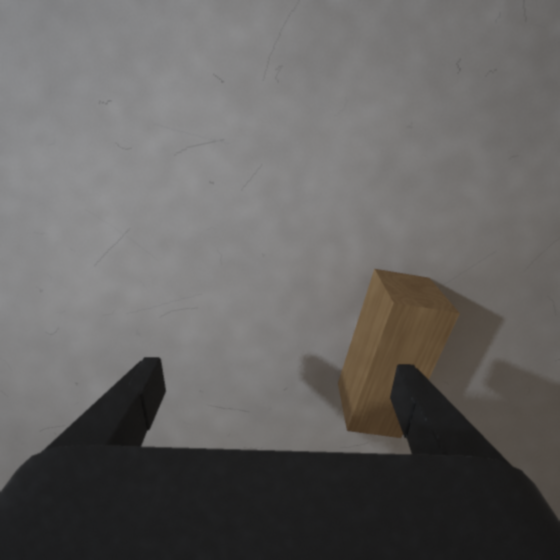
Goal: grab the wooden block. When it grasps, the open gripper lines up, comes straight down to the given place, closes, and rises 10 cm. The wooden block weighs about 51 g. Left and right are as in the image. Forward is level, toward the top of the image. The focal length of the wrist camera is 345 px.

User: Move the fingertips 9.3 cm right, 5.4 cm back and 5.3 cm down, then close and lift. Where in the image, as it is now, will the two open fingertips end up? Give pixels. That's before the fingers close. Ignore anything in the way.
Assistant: (364, 386) and (514, 391)

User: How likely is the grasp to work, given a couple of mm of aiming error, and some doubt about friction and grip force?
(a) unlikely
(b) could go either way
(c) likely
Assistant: a
